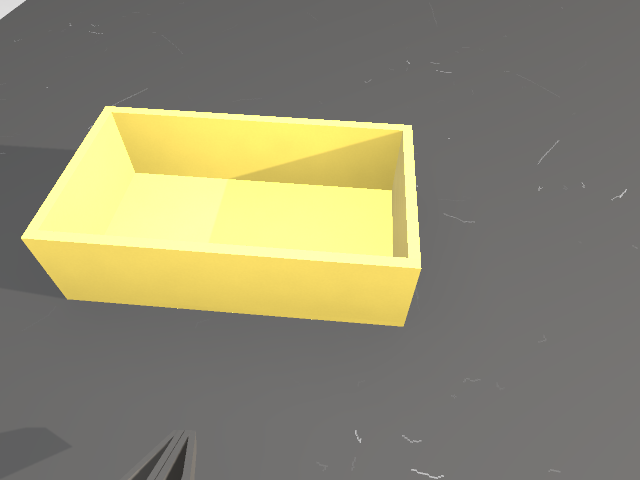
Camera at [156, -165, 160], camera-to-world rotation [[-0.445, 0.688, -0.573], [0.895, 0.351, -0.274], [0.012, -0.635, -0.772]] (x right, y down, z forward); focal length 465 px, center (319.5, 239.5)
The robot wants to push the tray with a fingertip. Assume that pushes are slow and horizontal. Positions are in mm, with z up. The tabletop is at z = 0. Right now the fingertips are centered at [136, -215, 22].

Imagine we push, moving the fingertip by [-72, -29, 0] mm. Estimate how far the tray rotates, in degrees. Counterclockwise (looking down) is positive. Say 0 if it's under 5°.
0
